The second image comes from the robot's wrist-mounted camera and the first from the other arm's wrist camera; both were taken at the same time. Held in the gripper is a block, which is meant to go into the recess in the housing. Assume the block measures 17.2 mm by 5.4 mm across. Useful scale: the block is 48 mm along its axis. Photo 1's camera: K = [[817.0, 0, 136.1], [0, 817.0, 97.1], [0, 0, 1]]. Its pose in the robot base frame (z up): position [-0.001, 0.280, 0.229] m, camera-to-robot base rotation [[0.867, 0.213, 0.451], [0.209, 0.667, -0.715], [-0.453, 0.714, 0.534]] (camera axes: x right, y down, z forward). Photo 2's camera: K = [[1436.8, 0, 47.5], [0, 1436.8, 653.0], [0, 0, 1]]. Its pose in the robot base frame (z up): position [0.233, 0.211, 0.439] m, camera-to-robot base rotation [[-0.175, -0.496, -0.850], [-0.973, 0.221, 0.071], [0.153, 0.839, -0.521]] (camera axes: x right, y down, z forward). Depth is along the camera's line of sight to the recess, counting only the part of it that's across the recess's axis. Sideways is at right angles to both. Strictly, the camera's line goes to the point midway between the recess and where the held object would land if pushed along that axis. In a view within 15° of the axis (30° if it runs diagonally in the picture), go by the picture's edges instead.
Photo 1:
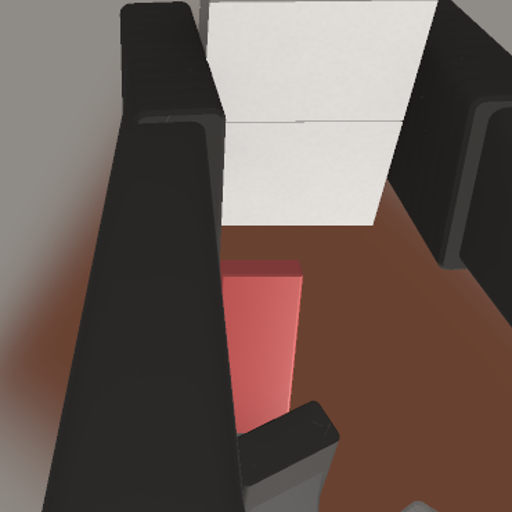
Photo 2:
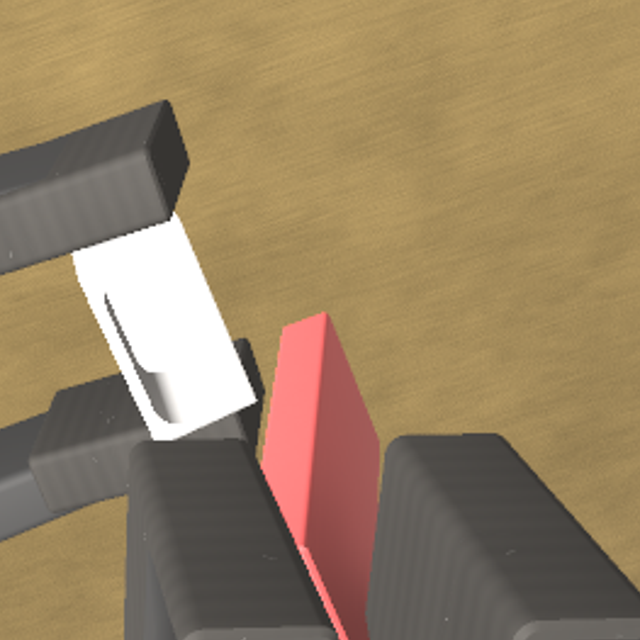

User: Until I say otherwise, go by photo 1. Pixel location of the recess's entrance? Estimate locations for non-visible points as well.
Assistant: [278, 189]

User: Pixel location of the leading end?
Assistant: [260, 266]

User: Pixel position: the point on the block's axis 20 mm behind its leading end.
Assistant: [255, 337]

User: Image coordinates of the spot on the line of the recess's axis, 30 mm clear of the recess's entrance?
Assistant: [262, 292]

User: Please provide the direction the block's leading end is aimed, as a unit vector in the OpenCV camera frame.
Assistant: [-0.02, -0.88, -0.47]

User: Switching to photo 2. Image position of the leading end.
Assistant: [331, 386]

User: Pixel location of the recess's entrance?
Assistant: [170, 342]

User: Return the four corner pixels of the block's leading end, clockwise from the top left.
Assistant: [280, 327], [327, 309], [381, 443], [335, 458]

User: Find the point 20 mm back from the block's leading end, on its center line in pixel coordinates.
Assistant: [324, 474]

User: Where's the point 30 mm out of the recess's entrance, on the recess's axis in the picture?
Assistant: [201, 419]

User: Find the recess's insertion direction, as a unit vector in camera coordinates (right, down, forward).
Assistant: [-0.05, -0.50, 0.86]

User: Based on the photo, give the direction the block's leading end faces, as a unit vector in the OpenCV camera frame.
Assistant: [0.19, -0.59, 0.79]

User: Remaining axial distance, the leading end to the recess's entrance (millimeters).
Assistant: 42.7 mm

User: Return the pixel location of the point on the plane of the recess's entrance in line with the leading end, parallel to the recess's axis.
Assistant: [262, 280]

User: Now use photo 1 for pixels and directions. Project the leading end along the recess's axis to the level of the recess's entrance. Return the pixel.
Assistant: [281, 125]

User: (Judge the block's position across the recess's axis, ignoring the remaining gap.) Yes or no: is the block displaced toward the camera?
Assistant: No

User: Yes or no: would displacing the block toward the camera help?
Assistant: Yes

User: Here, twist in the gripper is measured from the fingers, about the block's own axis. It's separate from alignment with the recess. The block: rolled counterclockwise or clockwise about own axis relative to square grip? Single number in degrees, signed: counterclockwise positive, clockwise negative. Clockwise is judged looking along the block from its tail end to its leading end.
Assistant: 27

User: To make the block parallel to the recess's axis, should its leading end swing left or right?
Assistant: Right

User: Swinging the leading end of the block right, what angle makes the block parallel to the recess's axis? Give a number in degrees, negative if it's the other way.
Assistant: 4

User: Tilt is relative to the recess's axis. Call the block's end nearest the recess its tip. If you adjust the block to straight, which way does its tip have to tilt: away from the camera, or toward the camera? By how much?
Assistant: Toward the camera, 15 degrees

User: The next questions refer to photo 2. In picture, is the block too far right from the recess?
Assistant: Yes

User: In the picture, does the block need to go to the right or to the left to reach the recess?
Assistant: It needs to go to the left.
